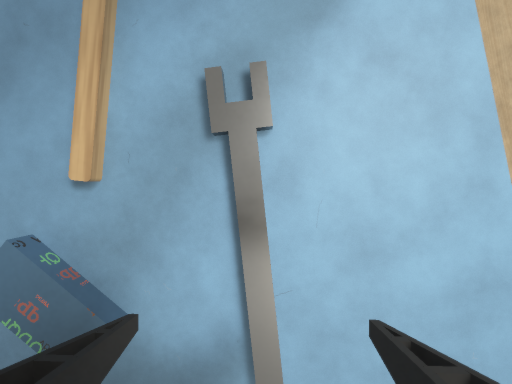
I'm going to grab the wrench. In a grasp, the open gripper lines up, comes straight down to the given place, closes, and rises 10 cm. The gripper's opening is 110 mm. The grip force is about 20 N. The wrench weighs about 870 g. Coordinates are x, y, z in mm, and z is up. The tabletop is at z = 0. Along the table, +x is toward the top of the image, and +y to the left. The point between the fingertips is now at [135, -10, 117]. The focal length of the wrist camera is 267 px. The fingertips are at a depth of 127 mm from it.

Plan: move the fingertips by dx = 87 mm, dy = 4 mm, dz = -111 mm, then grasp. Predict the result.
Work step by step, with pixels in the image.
Open fingertips: [190, 161] and [315, 162]
Their height above the table: 6 mm
Way in: clear.
The fingers overlap it by 8 mm from their tips.
Width at the pads: 24 mm
Once gripped, the pads press on it about 5° from head-on.
Weight: about 870 g
Center of mass: [251, 216], 48 mm horizontally from the middle of where it's gripped
That's more twist than the pads can resist.
Answer: It swings in the fingers, since they grip too far from its center of mass.

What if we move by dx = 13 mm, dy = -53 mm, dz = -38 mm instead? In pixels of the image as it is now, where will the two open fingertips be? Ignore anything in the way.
[252, 271] and [434, 274]

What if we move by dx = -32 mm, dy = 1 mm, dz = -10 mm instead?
[146, 372] and [358, 378]

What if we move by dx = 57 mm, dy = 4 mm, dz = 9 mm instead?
[117, 204] and [368, 207]

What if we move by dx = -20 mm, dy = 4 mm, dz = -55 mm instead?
[170, 309] and [330, 313]

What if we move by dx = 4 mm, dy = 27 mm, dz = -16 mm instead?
[103, 297] and [305, 302]

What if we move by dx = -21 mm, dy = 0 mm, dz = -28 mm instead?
[161, 332] and [349, 337]

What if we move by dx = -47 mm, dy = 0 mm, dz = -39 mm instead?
[168, 362] and [343, 367]
